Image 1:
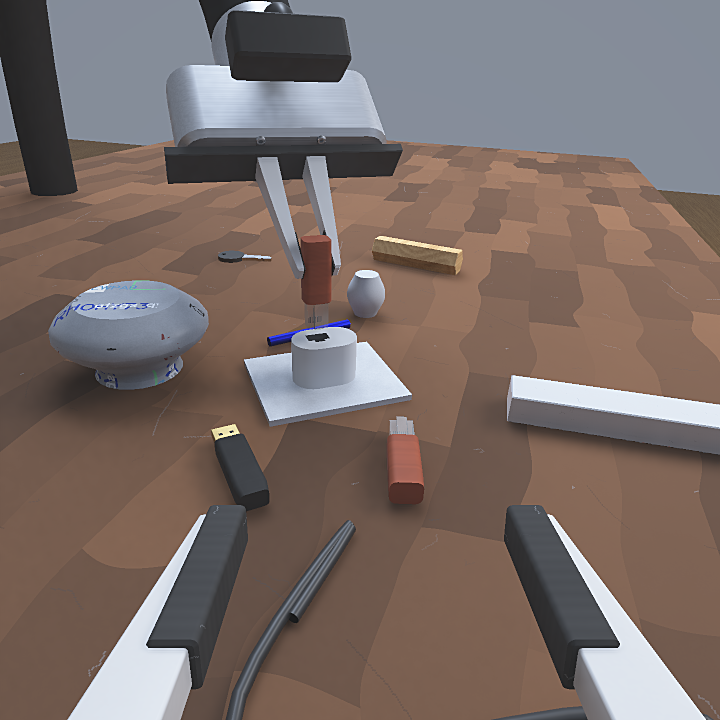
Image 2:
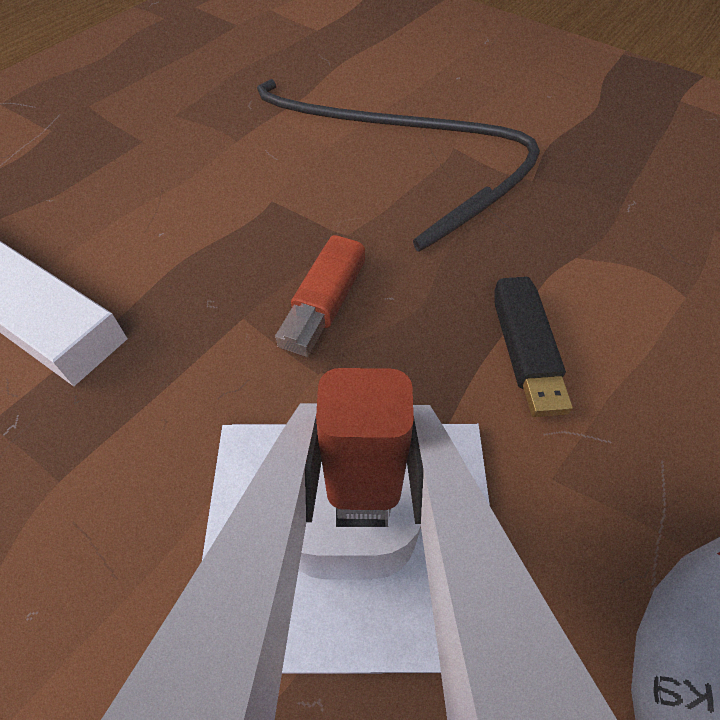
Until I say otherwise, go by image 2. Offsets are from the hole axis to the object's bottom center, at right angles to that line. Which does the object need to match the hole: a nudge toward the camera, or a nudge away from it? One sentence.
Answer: It needs a nudge away from the camera.
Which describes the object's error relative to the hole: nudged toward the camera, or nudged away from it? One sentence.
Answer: It's nudged toward the camera.
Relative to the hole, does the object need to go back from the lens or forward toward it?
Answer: Back from the lens, 1 mm.
